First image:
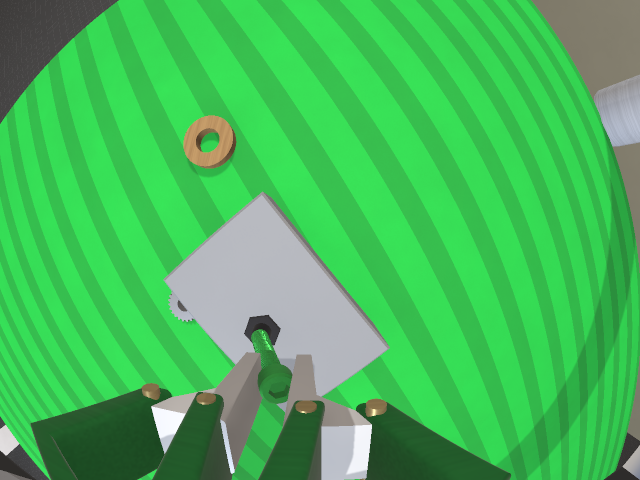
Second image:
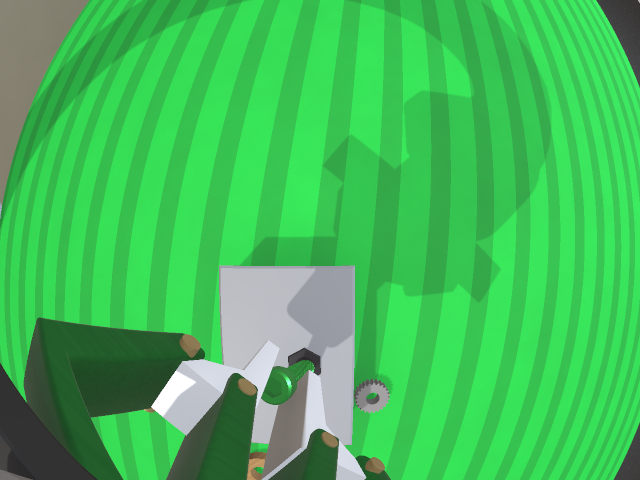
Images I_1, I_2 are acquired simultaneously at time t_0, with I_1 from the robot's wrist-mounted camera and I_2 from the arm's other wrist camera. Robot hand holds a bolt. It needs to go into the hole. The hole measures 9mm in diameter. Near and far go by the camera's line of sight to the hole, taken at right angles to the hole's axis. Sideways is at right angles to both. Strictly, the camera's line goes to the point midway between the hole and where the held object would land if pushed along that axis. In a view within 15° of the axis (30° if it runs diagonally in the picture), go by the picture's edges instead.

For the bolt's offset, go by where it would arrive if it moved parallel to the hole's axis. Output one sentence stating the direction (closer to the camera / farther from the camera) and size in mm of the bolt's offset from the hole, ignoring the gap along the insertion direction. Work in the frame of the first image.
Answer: The bolt is 1.1 mm farther from the camera.
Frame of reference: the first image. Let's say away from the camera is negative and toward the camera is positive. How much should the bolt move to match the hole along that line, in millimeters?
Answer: +1.1 mm
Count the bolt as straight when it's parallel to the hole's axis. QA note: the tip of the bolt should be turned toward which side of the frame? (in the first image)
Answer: Right
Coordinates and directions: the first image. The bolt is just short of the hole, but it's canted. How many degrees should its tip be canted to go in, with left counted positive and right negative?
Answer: -15°
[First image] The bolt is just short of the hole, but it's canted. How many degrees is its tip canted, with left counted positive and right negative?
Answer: +15°
